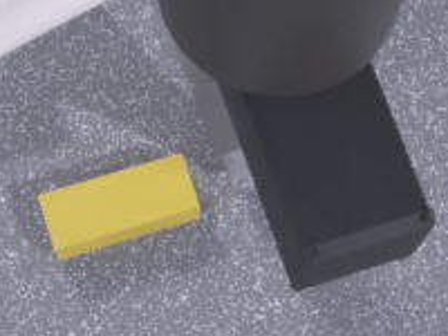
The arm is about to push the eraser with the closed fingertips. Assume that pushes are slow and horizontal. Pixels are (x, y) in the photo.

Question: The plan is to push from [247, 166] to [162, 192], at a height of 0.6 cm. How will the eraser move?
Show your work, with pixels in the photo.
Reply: In the photo, it goes mostly left.
The center of mass is at [119, 207].
The push's line passes through the center of mass.
Pushing left, through the center of mass, slides it with almost no turn.
Answer: It slides along with almost no turn.
